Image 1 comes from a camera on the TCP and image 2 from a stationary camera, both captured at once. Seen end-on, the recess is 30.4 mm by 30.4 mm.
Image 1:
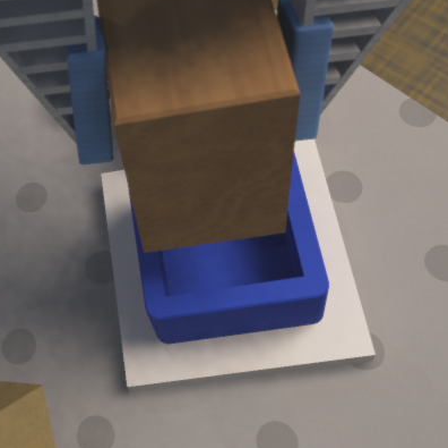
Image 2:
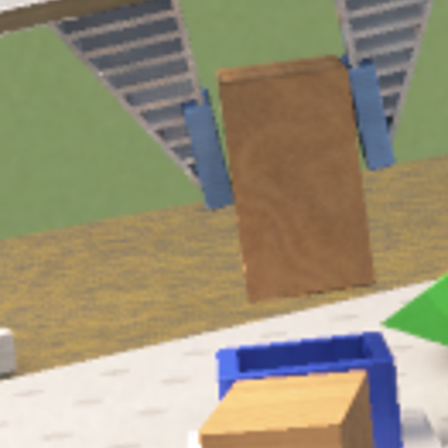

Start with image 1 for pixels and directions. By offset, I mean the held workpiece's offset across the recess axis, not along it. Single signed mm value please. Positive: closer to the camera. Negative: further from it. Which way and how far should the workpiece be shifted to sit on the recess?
2.7
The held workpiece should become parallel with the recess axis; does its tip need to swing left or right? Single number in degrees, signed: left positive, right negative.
-2
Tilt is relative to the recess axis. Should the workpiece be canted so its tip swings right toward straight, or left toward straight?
Right
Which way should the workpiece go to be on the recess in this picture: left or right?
right
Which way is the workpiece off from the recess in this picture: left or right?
left
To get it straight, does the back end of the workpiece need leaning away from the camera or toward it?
Toward the camera
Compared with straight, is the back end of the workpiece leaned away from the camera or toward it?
Away from the camera
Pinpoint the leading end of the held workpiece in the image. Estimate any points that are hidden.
(201, 183)
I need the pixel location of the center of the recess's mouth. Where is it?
(220, 223)
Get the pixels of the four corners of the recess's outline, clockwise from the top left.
(146, 175), (273, 153), (304, 276), (165, 296)
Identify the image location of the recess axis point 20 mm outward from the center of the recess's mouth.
(216, 186)
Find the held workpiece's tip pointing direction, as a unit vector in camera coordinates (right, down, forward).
[0.20, 0.54, 0.82]
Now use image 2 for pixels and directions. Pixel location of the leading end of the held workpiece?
(308, 282)
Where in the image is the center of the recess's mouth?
(303, 353)
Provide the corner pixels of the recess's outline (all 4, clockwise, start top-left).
(236, 349), (363, 335), (373, 357), (238, 372)
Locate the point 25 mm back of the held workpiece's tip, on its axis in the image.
(294, 177)
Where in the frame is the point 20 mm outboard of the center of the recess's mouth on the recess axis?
(295, 268)
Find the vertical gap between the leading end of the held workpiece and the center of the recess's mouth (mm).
16.8 mm
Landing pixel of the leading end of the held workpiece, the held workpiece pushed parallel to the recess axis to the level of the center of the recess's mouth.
(315, 354)
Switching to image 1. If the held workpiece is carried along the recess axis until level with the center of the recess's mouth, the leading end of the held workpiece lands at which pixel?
(206, 213)
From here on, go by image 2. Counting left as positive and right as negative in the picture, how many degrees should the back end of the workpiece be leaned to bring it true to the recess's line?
-2°
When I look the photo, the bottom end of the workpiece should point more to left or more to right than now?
left
